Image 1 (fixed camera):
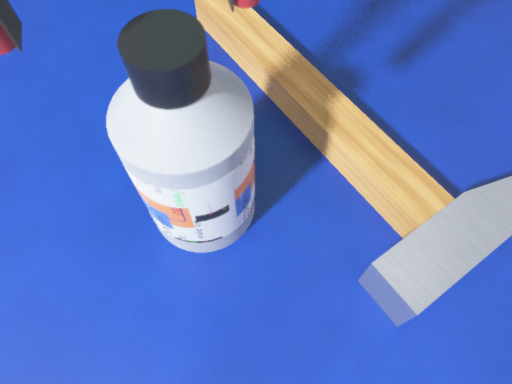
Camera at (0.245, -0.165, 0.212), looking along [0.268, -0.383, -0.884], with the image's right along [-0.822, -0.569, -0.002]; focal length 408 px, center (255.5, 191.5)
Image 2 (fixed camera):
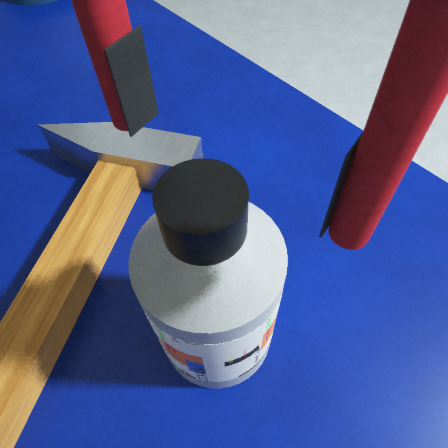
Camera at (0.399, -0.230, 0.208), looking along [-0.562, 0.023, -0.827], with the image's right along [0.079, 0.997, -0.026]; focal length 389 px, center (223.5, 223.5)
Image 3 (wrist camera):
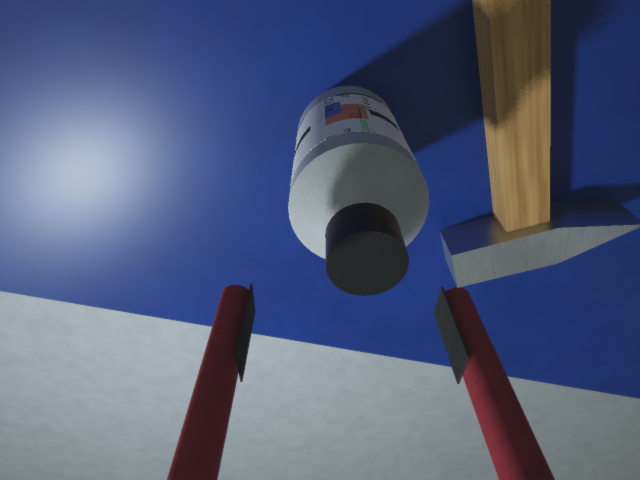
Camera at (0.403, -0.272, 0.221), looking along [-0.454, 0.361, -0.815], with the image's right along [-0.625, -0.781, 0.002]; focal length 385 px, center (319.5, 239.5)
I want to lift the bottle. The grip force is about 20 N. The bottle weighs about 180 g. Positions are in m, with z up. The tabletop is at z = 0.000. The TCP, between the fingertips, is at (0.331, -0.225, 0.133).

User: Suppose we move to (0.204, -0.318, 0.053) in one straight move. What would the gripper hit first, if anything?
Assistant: The bottle

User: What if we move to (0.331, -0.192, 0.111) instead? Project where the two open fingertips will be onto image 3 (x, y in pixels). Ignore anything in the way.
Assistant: (201, 297) and (348, 298)

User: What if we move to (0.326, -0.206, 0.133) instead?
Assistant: (223, 332) and (394, 334)

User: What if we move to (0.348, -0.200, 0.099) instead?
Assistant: (188, 242) and (337, 244)
